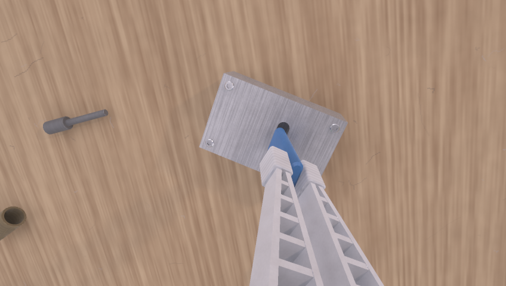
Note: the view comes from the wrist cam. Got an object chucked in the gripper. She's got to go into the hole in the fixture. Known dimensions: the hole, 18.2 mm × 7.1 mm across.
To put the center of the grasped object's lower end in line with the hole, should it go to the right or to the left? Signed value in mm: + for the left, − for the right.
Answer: -1.7

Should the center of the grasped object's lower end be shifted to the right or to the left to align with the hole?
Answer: right

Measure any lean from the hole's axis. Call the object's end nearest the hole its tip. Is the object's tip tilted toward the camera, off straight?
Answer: Yes.

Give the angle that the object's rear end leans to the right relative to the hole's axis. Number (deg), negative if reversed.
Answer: 14

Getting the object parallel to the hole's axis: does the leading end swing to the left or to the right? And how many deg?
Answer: right, 14 deg

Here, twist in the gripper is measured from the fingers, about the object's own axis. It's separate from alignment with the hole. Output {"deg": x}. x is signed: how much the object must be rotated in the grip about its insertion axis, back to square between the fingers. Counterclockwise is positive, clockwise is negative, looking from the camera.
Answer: {"deg": -9}

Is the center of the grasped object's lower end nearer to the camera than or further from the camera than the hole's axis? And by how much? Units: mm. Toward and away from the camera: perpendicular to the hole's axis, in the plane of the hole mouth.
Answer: further, 2.5 mm
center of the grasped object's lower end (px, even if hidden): [275, 140]
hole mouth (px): [279, 136]
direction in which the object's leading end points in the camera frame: [-0.09, -0.40, 0.91]
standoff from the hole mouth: 0.9 mm
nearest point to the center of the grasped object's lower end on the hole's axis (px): [279, 136]
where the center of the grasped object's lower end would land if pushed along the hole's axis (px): [276, 139]
